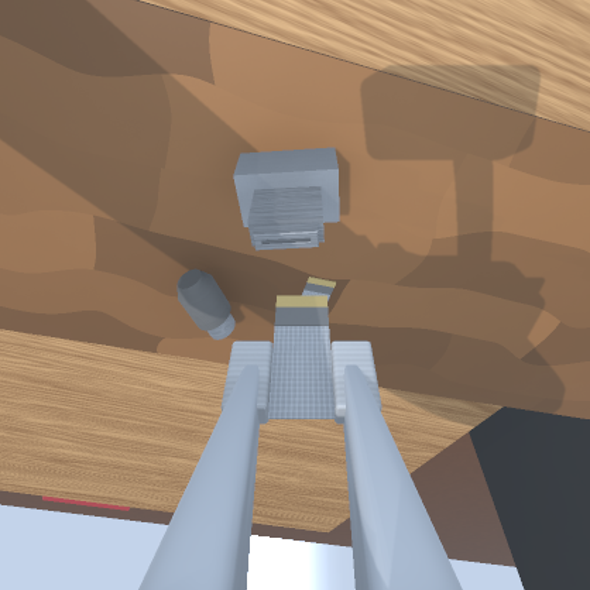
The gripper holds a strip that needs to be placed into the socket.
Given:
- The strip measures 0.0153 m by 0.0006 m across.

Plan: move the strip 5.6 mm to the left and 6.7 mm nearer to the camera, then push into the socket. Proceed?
Not yet. Swing the strip's tail end 4 degrees nearer to the camera, pivoting on its tip. Roll it 4 degrees anticlockwise, as seen from its tail end. Then make that move, and slide it straight in.
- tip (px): [301, 296]
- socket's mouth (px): [286, 241]
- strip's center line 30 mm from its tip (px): [301, 402]
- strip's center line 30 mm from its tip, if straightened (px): [301, 398]
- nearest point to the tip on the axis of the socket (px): [283, 280]
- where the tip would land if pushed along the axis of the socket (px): [302, 256]
